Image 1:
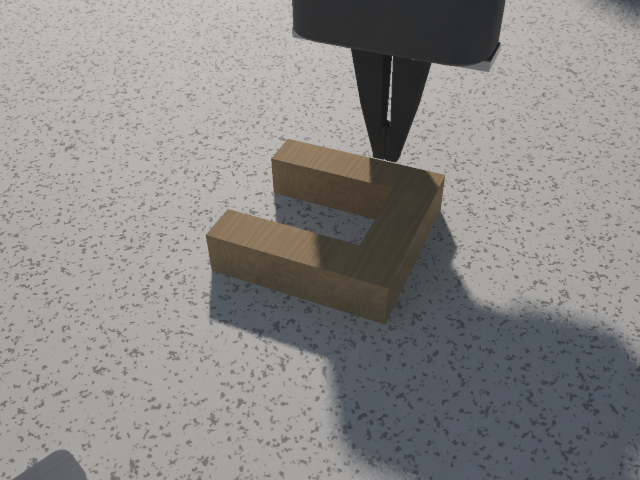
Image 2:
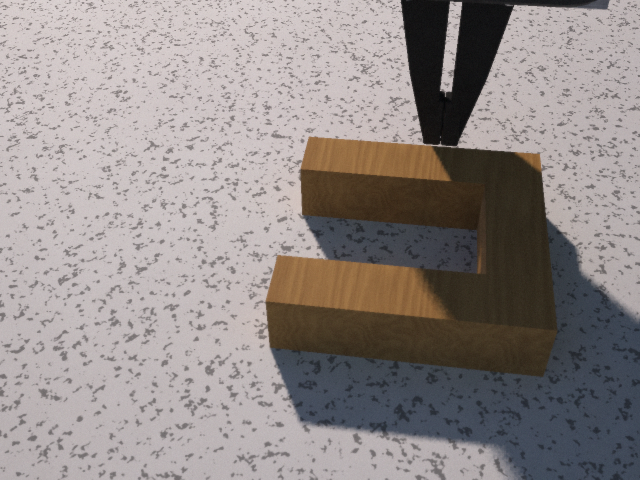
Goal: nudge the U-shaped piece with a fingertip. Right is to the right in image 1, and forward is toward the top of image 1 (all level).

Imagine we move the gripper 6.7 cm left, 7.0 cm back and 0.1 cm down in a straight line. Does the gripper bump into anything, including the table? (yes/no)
yes
